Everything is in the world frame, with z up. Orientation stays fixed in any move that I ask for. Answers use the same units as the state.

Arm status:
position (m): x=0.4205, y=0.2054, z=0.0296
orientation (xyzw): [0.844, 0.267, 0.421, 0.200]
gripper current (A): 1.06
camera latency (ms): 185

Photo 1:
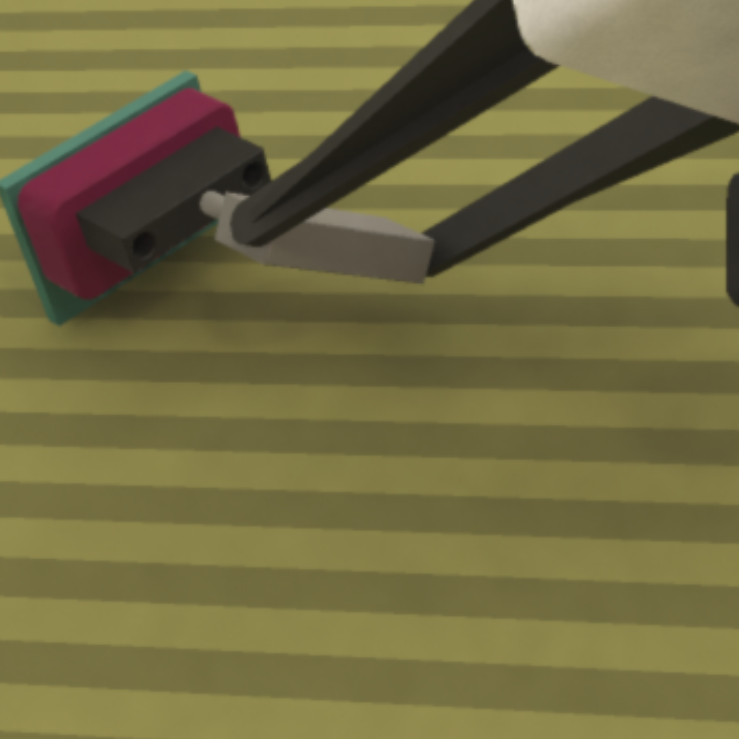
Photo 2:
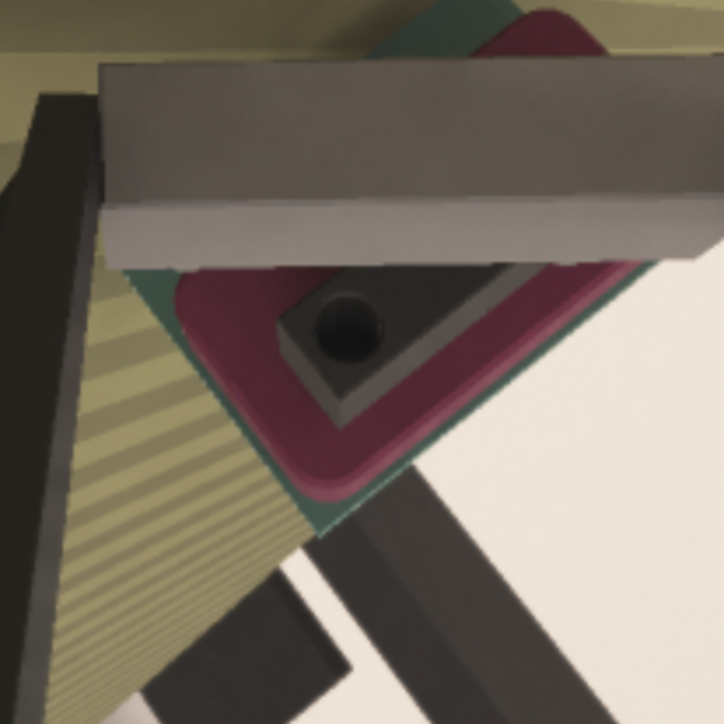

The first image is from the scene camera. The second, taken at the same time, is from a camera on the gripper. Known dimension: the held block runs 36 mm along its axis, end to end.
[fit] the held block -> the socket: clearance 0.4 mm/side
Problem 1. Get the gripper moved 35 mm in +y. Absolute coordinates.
x=0.4205, y=0.2404, z=0.0296
